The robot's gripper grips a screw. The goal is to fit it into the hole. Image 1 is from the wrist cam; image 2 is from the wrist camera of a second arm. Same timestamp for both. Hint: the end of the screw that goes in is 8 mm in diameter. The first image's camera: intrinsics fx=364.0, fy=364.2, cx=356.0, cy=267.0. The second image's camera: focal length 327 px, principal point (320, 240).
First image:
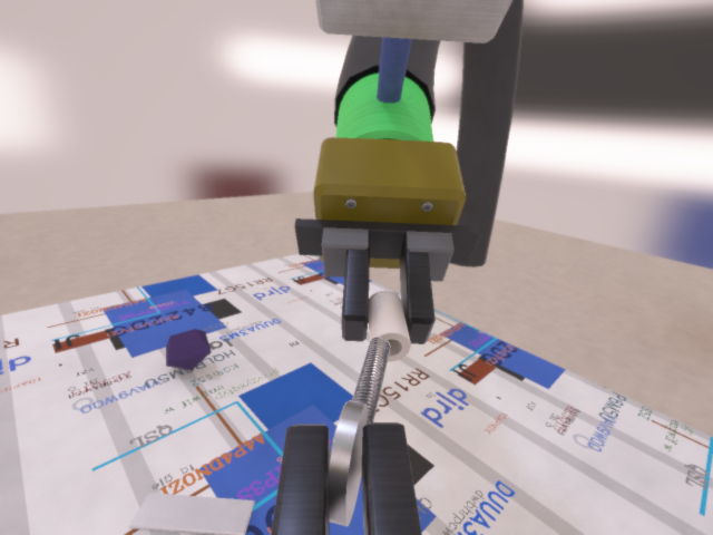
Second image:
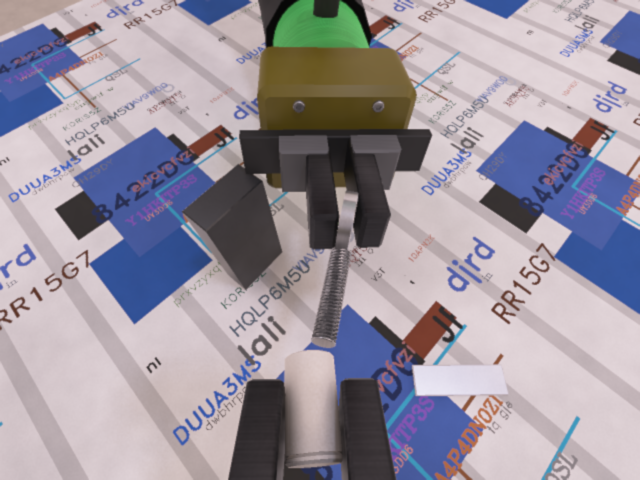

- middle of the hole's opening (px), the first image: (390, 347)
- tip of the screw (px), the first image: (380, 344)
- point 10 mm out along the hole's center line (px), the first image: (394, 367)
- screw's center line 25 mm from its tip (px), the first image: (365, 398)
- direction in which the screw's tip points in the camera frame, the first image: [0.24, -0.48, 0.84]
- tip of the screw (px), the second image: (323, 343)
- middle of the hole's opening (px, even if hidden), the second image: (309, 358)
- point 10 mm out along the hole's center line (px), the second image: (307, 327)
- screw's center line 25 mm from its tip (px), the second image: (336, 274)
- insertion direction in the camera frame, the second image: [0.07, 0.79, -0.61]
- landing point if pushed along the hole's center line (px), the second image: (323, 352)
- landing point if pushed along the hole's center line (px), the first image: (379, 339)
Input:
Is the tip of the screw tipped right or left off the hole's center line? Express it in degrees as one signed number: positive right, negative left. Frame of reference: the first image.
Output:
15
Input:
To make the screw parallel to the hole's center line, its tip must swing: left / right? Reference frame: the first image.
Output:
left
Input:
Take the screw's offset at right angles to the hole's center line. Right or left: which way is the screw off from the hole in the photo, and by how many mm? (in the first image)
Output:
Left, 3.7 mm
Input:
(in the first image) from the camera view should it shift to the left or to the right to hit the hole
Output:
to the right
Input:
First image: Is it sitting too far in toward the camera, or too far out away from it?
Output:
Too far in toward the camera
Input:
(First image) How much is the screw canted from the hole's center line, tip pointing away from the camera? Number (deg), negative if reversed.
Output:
4
